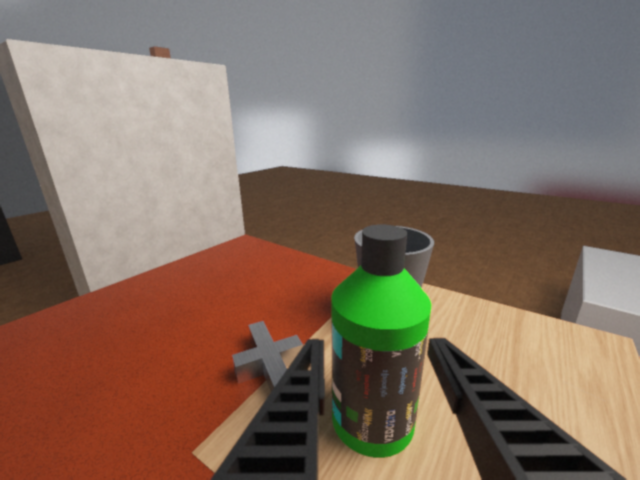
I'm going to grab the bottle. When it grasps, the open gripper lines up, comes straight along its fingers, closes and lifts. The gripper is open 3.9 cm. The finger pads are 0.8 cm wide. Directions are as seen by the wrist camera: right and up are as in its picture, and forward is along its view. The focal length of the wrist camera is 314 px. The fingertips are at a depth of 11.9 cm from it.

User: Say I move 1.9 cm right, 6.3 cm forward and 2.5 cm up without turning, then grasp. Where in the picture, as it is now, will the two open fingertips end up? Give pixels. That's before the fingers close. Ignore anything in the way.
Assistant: (355, 267) and (422, 266)

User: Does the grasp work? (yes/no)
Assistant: no

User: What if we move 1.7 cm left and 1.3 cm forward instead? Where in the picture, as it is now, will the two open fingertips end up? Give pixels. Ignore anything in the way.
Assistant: (283, 336) and (376, 335)

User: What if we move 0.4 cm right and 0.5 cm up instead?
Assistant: (333, 333) and (437, 332)

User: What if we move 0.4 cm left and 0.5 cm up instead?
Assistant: (315, 333) and (418, 332)

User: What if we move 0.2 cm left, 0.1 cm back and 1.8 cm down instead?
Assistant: (318, 395) and (422, 394)

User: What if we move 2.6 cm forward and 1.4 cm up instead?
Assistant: (323, 296) and (407, 295)

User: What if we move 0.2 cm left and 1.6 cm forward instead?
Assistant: (319, 334) and (410, 333)

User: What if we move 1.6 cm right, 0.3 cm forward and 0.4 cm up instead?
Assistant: (366, 333) and (467, 332)
